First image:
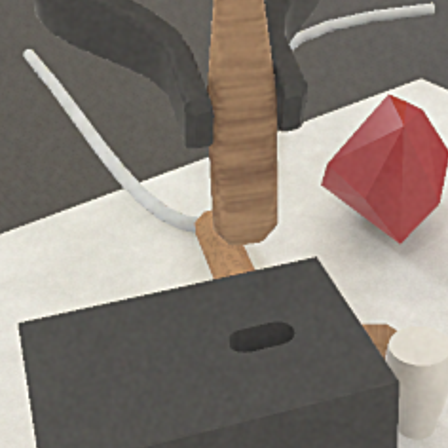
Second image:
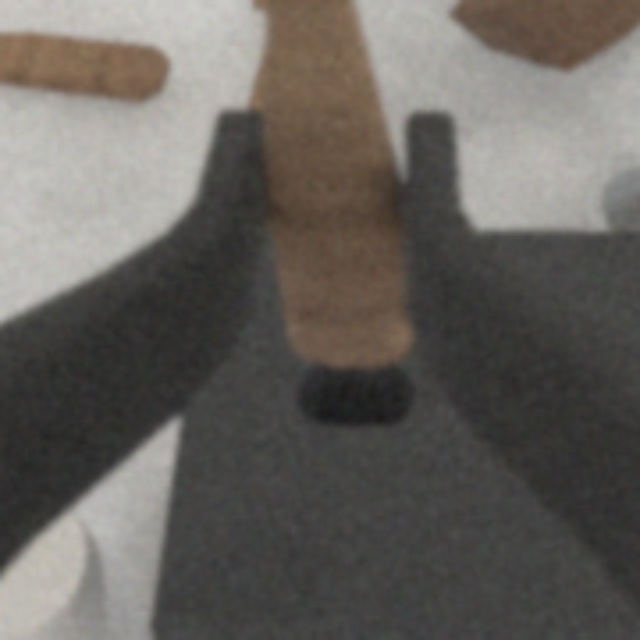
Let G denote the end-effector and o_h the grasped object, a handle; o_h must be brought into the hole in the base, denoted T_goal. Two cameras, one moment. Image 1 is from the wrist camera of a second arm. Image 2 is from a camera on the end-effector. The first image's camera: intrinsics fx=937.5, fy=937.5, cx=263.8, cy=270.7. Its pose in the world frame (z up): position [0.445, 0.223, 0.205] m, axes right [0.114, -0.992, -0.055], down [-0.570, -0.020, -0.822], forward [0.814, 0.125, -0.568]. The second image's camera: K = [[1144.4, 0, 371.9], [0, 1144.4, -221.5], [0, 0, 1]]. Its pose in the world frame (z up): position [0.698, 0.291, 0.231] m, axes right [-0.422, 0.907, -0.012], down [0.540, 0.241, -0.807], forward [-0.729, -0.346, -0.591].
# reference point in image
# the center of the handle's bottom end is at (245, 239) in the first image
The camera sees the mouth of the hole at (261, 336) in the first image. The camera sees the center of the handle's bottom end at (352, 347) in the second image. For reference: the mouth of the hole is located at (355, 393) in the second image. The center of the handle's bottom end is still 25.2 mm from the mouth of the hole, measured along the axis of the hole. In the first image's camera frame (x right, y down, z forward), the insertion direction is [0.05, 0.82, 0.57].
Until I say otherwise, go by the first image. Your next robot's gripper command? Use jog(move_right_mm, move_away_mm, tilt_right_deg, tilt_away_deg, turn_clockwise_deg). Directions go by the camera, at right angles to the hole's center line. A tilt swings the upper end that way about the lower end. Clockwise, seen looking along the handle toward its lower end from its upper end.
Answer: jog(1.9, -6.0, -2, -1, -3)
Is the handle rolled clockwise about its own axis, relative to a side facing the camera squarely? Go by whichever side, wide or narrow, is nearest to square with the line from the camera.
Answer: No
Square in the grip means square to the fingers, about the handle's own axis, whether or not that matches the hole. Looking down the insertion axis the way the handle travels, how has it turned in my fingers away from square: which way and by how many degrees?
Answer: Clockwise, 3.1 degrees
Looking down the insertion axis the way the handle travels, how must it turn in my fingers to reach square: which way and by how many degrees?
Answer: Counterclockwise, 3.1 degrees
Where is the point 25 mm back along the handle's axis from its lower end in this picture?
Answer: (243, 144)
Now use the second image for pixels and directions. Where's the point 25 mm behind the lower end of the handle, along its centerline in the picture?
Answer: (339, 237)
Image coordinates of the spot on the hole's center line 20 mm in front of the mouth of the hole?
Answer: (352, 321)
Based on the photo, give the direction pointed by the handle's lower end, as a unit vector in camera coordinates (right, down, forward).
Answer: [0.05, 0.81, 0.59]
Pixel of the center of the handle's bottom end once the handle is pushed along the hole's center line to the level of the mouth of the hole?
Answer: (356, 438)
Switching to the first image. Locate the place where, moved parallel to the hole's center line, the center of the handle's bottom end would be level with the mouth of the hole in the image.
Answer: (252, 322)
